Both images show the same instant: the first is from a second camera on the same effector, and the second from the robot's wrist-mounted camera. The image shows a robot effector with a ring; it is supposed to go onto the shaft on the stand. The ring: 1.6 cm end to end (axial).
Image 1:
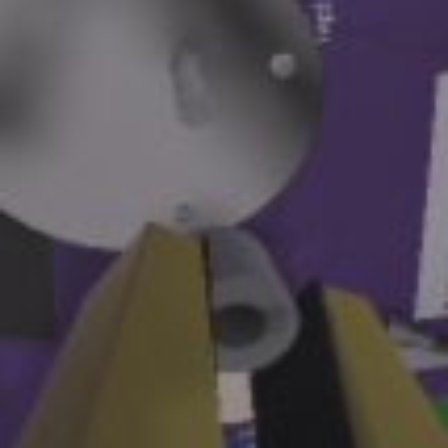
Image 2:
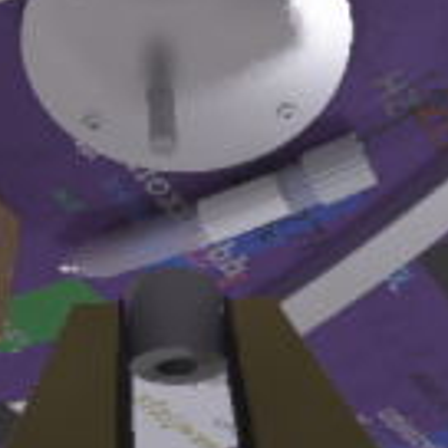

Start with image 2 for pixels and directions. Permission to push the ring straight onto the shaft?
No. Tilt the ring's rear end 9° toward the viewer, pivoting on its leading end. Shift the ring 3.5 mm away from the viewer. Then push it straight on.
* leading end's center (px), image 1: (213, 270)
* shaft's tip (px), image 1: (195, 112)
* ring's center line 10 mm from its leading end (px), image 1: (227, 303)
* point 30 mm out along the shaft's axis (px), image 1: (213, 199)
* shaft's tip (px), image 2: (163, 146)
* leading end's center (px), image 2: (172, 288)
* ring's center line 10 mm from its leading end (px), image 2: (176, 335)
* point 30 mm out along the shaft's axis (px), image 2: (169, 242)
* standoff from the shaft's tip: 45.0 mm
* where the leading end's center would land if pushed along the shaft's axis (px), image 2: (162, 134)
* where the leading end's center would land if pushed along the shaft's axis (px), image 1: (186, 127)

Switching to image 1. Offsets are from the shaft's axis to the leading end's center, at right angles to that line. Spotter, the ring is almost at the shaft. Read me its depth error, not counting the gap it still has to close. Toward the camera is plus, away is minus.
-2.7 mm

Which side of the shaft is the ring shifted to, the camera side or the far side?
The far side, 2.7 mm.

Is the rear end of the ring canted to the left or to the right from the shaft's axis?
right

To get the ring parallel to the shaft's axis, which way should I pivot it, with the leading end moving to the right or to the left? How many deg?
5° right
